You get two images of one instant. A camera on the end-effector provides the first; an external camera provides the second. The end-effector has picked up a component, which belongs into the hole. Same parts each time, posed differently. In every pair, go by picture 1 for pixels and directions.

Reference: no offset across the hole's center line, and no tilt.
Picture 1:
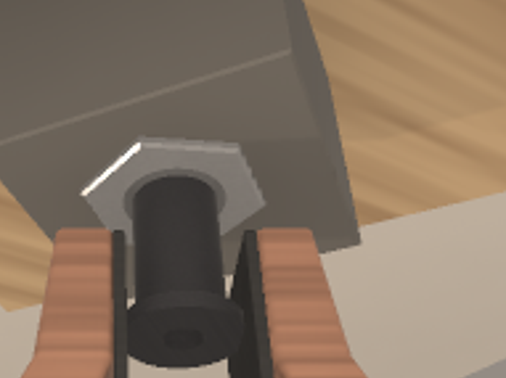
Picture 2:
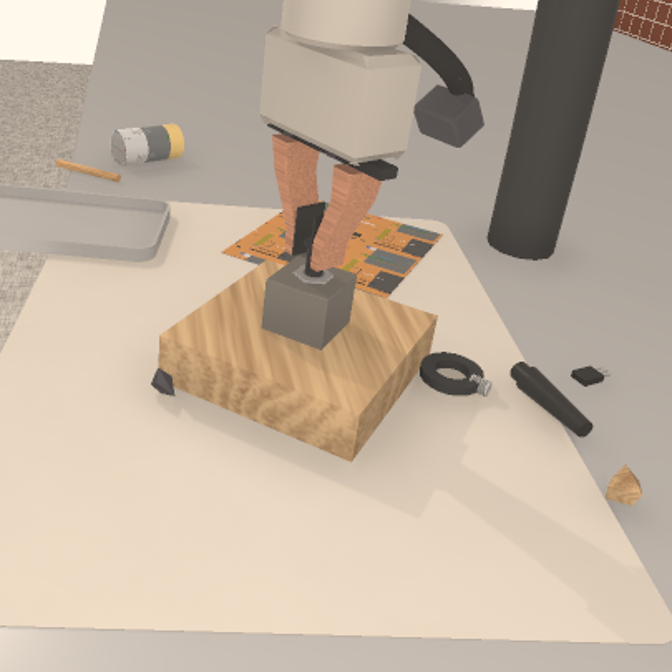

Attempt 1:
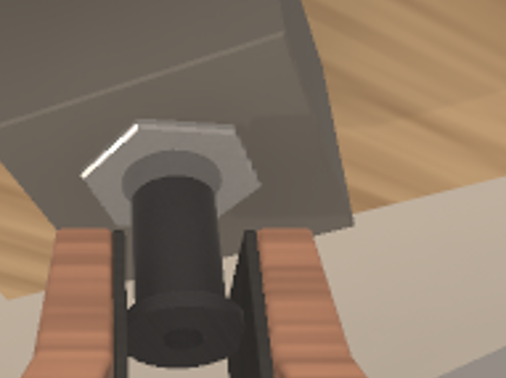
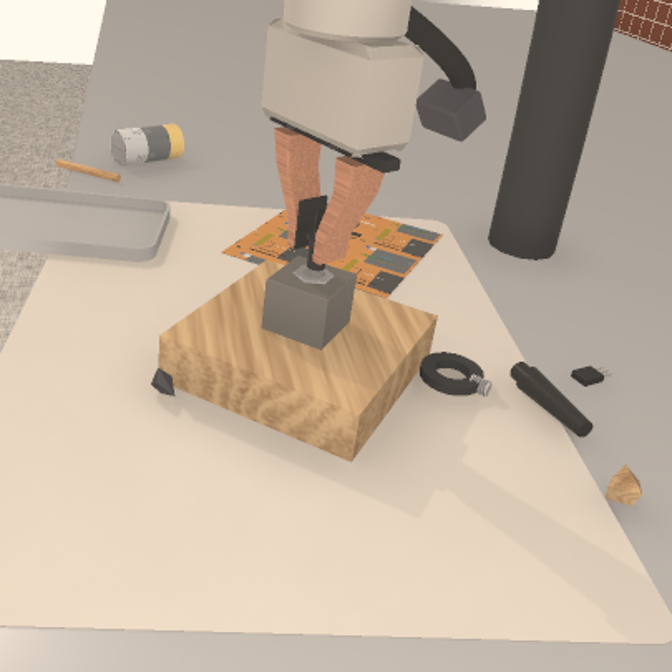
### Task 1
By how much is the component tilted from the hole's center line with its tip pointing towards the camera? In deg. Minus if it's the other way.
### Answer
0

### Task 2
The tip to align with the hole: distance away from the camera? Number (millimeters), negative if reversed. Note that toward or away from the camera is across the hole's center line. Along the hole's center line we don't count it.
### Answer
1.0

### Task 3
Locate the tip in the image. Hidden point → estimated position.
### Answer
(173, 202)

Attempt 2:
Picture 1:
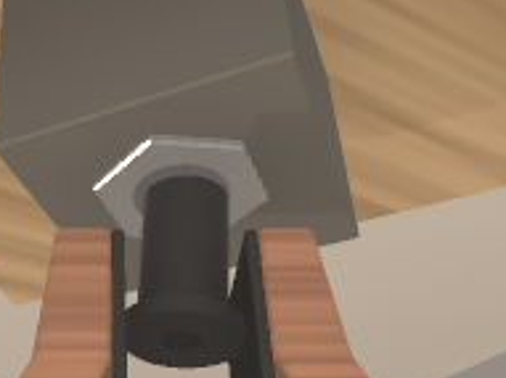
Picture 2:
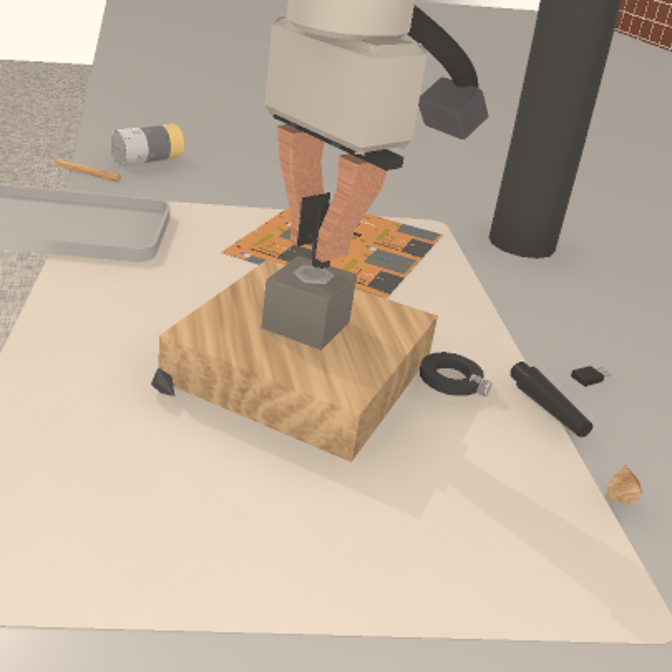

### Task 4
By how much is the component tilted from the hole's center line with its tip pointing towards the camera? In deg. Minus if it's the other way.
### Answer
2

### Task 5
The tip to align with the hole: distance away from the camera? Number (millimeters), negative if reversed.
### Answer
4.5

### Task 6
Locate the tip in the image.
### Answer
(186, 201)

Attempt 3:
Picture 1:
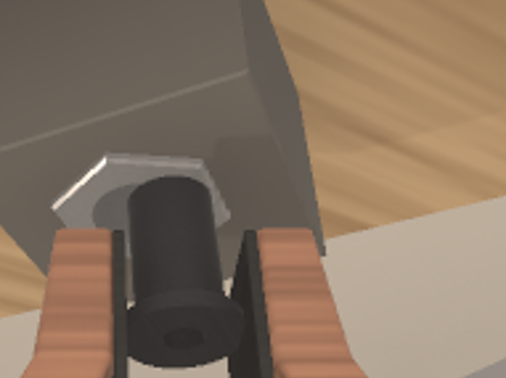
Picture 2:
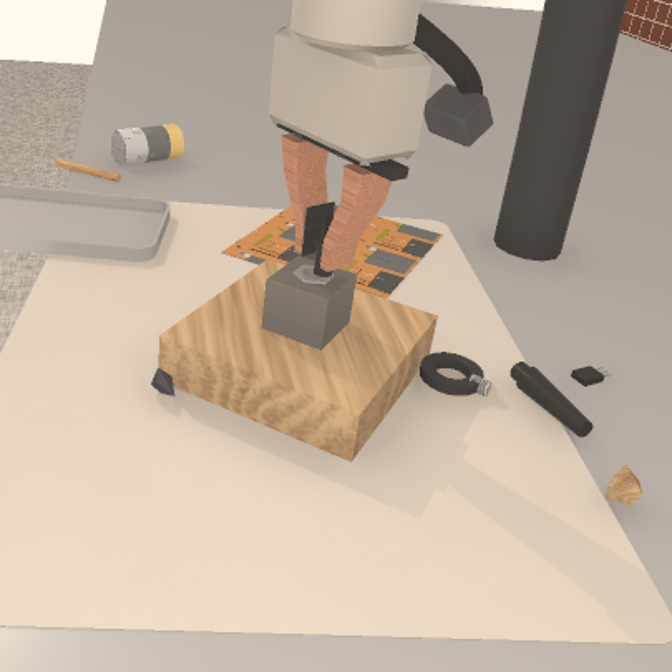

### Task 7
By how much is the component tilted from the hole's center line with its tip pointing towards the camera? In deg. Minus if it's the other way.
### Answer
0

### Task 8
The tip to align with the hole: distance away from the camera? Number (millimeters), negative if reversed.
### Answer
3.3

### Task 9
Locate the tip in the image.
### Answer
(169, 203)
